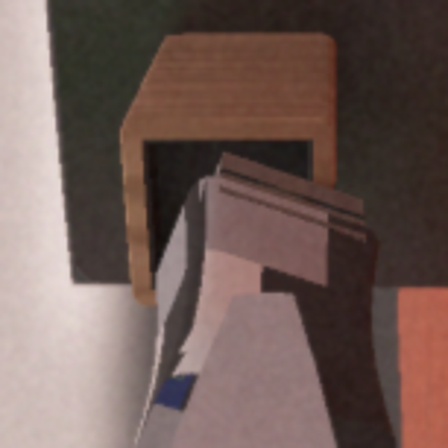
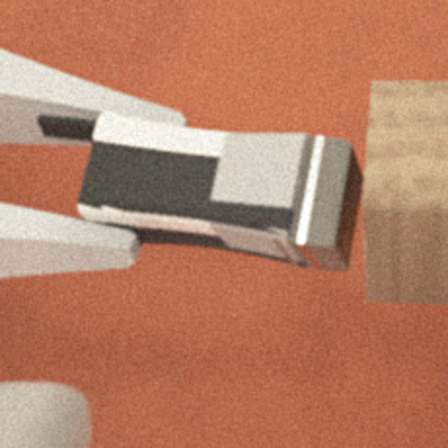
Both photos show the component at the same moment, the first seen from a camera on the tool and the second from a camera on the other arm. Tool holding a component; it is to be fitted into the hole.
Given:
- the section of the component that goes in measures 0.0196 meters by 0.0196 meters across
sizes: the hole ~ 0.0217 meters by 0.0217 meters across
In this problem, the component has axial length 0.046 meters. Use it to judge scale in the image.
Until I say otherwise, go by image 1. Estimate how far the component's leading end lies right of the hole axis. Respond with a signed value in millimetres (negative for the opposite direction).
5.5
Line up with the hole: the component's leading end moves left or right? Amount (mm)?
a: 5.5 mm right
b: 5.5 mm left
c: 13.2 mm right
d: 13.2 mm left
b
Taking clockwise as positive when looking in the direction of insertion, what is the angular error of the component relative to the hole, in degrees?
22°
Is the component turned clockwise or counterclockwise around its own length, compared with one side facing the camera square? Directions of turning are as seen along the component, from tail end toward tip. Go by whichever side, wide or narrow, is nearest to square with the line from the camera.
Clockwise
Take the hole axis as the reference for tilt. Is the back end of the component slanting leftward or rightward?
It slants rightward.
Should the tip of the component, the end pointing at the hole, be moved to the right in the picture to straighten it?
Yes
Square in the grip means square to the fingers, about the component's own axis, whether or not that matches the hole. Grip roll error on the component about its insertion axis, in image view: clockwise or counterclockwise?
clockwise
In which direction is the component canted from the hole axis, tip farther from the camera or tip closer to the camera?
Closer
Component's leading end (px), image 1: [267, 230]
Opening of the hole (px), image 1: [229, 216]
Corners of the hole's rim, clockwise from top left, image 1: [147, 144], [307, 144], [307, 286], [156, 285]
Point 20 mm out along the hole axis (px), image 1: [216, 283]
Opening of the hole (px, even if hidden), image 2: [369, 192]
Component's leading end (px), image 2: [350, 209]
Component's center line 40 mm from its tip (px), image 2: [145, 184]
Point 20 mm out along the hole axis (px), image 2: [257, 188]
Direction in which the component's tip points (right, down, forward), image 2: [0.97, 0.12, -0.20]
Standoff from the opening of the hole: 3.6 mm
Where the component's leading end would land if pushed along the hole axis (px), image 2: [370, 209]
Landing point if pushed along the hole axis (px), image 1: [268, 219]
